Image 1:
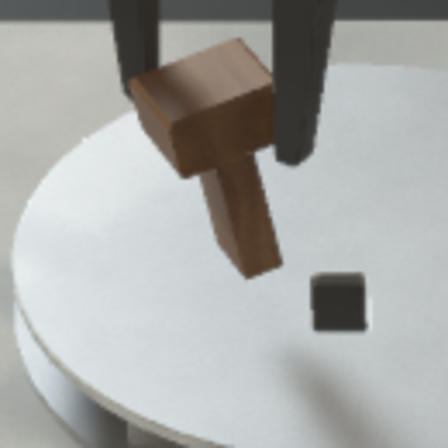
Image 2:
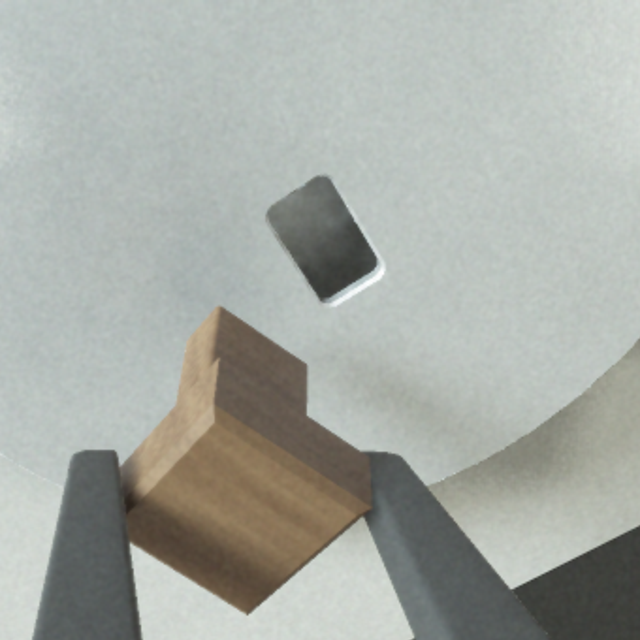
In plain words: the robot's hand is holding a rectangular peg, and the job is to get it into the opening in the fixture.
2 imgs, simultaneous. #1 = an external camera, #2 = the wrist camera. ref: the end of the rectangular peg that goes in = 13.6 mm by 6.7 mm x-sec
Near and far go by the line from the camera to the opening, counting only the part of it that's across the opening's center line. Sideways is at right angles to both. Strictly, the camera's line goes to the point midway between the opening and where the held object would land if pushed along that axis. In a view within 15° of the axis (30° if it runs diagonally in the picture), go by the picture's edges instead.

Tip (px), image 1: (250, 254)
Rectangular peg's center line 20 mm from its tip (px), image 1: (222, 148)
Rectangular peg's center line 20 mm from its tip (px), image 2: (237, 449)
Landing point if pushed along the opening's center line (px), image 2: (233, 317)
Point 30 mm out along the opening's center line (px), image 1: (341, 145)
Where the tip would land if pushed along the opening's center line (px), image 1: (250, 309)
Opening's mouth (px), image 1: (340, 302)
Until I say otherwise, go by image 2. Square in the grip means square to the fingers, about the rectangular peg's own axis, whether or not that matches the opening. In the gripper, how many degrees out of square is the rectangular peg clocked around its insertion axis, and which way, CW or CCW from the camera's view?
31° CW
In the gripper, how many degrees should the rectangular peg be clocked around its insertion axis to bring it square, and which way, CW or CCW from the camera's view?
31° CCW
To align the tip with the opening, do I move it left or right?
Right
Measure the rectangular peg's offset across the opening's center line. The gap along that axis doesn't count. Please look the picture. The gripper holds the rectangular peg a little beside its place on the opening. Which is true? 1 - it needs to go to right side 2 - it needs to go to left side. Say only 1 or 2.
1
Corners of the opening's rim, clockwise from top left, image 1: (312, 274), (366, 273), (368, 331), (313, 331)
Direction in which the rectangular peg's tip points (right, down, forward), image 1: [0.23, 0.84, 0.50]
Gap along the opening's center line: 10.8 mm
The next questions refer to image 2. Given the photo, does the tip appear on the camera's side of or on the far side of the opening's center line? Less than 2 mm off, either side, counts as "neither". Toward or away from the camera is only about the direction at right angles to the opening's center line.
Far side
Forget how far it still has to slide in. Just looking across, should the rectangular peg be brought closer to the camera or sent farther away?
closer
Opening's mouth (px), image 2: (325, 243)
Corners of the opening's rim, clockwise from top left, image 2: (264, 213), (326, 172), (386, 271), (325, 309)
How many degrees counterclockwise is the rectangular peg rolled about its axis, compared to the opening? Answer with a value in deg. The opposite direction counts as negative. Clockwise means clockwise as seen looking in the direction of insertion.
22
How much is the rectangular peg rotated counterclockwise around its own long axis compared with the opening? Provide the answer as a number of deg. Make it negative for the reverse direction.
22
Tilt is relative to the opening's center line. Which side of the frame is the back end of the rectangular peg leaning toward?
Left
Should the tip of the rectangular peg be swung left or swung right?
It should be swung left.
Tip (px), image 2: (246, 354)
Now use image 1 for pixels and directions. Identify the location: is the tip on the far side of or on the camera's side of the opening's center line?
Camera's side
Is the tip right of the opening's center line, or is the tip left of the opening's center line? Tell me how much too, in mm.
14.3 mm left
